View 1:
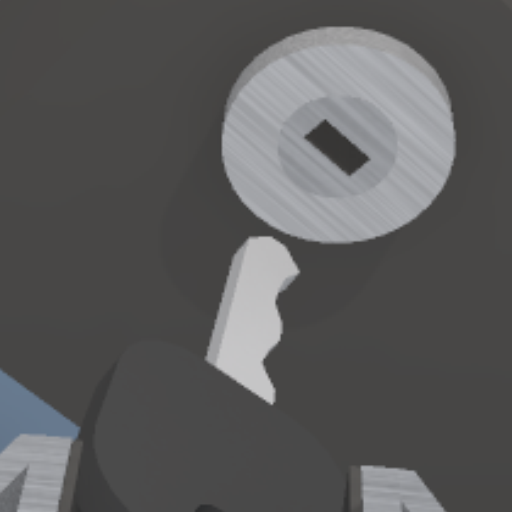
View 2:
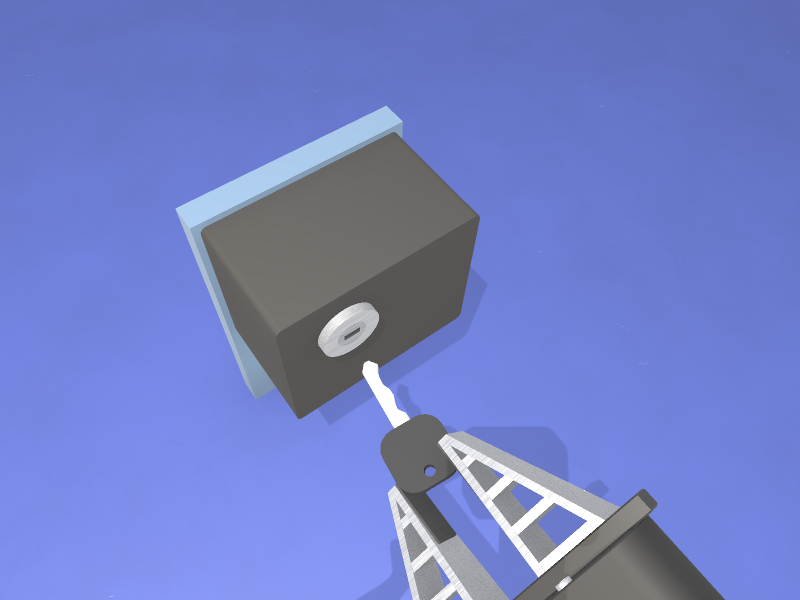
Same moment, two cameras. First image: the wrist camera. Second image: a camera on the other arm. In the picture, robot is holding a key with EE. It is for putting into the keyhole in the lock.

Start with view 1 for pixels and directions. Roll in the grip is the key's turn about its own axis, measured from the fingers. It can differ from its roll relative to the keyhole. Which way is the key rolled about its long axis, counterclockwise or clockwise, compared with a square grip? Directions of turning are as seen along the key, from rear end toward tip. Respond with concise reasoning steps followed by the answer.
Across its tip, its midline runs from (262, 244) to (277, 255)
Square in the fingers, that would run from (261, 248) to (279, 251)
So it's rolled about 31° clockwise
=> Clockwise
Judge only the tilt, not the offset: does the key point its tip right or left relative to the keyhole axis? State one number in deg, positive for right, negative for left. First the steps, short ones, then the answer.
Tip at (270, 250)
30 mm back along its center line: (231, 419)
If it were straight, that would be at (260, 449)
The difference has a component of 29.2 px left
At about 11.74 px/mm, that's 29.2 / 11.74 = 2.5 mm
Its rear end leans asin(2.5 / 30) = 5° that way, so its tip points right
=> 5
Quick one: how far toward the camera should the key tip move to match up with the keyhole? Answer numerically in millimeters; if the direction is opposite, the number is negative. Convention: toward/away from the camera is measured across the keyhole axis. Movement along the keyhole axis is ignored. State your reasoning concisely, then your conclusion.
View 1: tip at (270, 250), keyhole at (337, 147)
View 2: tip at (366, 363), keyhole at (352, 333)
Let g be the gap along the axis, d the offset away from view 1's camera, and s the offset to the right in view 1
s ≈ -6.6 mm
In view 1 it looks 10.2 mm out along the axis: 0.51 g + 0.86 d + 0.03 s = 10.2
In view 2 it looks 11.7 mm out along the axis: 0.91 g + 0.37 d - 0.2 s = 11.7
Solving: g = 8.6 mm, d = 7.0 mm
=> 7.0
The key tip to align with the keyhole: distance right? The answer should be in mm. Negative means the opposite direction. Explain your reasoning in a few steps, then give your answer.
Tip at (270, 250), keyhole at (337, 147)
Gap along the axis ≈ 8.6 mm
Pushed straight in, it lands at (272, 203)
Its miss has a component of 63.6 px left
Scale that way ≈ 9.6 px/mm
Offset = 63.6 / 9.6 = 6.6 mm
=> 6.6
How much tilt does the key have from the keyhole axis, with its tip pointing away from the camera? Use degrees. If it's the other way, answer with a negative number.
6
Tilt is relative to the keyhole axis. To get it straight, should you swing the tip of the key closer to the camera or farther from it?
closer
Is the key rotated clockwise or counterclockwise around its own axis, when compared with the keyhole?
Counterclockwise
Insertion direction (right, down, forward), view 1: [0.11, -0.57, 0.82]
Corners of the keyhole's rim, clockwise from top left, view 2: (344, 336), (359, 327), (359, 331), (344, 340)
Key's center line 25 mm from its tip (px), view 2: (399, 419)
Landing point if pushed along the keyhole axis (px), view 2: (353, 346)
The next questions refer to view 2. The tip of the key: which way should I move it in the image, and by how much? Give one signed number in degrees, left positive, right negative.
7°
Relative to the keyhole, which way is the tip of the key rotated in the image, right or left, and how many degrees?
Right, 7 degrees
